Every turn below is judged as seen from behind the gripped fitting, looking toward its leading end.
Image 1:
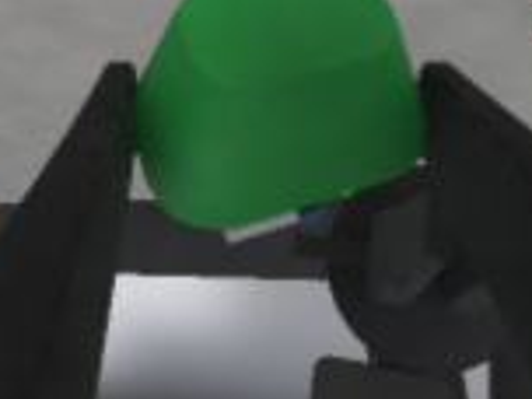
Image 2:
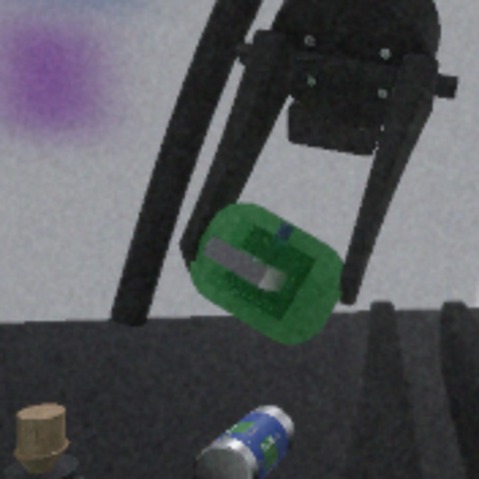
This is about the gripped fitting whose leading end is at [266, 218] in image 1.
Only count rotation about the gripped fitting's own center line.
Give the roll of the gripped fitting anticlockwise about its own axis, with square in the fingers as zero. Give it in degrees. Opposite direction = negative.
19
